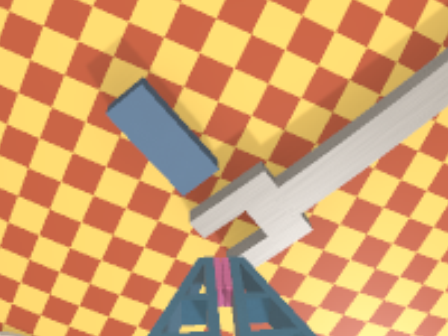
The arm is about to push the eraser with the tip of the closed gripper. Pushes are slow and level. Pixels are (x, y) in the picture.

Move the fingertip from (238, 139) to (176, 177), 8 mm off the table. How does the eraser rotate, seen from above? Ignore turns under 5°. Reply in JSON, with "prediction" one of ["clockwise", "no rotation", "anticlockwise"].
{"prediction": "clockwise"}
